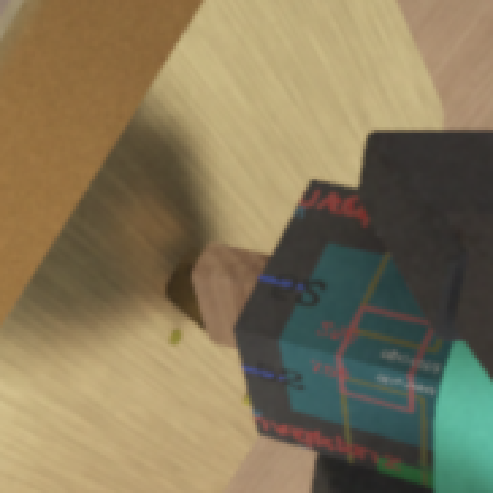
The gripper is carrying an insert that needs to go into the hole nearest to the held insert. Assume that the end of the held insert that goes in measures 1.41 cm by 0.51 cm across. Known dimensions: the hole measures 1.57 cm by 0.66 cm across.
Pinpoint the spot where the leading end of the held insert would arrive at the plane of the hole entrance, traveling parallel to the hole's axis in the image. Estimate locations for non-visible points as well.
[196, 286]
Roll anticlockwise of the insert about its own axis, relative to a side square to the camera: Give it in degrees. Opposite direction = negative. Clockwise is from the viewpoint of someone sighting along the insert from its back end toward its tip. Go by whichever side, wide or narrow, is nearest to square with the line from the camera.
-33
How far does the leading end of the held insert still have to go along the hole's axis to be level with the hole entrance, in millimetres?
1.9 mm
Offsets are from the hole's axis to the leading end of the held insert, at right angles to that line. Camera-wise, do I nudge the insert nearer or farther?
farther
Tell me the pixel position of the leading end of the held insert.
[209, 293]
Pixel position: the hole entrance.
[202, 292]
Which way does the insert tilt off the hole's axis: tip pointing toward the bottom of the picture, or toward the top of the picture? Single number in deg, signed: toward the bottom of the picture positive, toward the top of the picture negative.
12
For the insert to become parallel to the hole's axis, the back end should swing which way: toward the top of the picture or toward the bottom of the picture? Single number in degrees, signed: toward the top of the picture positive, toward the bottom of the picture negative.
-12
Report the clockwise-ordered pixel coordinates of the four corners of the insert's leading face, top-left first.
[209, 240], [226, 311], [209, 342], [191, 273]
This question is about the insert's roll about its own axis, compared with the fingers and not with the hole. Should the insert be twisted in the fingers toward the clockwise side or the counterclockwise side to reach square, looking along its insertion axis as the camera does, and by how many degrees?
the clockwise side, 31 degrees
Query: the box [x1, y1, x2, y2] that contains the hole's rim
[160, 241, 241, 338]
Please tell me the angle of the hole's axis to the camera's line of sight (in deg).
60
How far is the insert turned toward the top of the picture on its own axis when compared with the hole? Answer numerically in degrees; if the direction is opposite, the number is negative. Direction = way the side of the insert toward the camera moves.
18
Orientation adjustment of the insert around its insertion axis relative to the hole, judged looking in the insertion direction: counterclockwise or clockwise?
counterclockwise
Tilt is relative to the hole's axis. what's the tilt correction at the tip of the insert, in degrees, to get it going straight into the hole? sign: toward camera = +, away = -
-8°
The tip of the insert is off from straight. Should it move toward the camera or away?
away
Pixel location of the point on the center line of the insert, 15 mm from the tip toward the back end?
[334, 324]
